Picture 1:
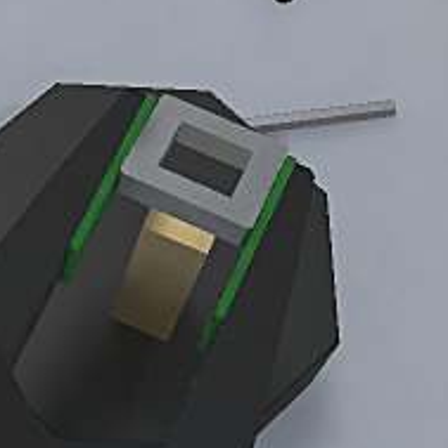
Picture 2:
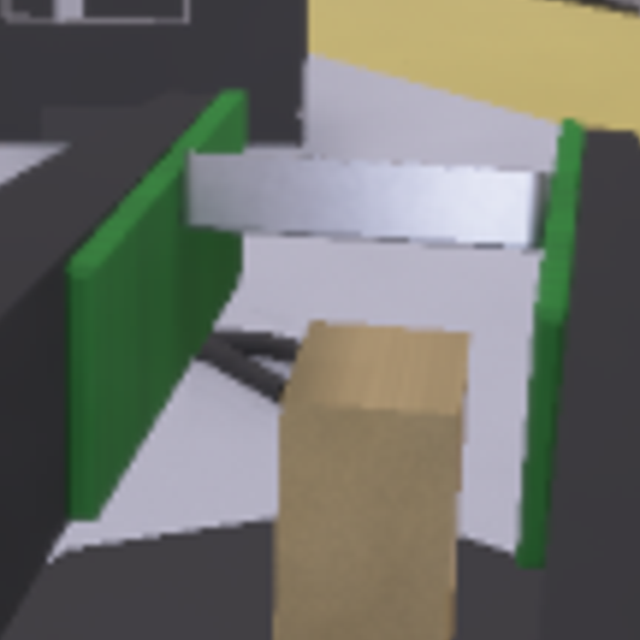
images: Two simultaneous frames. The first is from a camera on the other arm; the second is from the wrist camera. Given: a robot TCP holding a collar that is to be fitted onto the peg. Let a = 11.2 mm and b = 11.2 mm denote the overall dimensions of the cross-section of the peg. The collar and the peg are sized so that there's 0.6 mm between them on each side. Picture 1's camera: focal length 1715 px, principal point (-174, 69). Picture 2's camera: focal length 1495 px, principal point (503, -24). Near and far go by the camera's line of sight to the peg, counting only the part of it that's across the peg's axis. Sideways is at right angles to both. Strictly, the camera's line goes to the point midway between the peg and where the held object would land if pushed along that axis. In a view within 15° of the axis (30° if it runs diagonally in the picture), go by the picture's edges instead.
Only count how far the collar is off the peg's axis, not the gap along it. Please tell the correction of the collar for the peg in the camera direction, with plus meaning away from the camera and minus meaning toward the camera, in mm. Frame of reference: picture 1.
-2.1 mm
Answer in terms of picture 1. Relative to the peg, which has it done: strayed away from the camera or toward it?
away
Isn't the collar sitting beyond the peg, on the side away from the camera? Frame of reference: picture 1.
Yes
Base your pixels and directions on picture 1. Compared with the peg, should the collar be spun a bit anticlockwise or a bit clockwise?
anticlockwise
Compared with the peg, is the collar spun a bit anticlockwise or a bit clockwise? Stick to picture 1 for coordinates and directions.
clockwise
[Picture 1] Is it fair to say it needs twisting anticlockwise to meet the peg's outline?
Yes
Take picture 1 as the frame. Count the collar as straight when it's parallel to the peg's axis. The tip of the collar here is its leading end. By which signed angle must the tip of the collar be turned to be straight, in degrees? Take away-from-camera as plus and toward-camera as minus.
+20.3°
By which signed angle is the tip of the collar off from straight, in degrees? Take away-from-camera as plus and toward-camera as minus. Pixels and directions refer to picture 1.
-20.3°
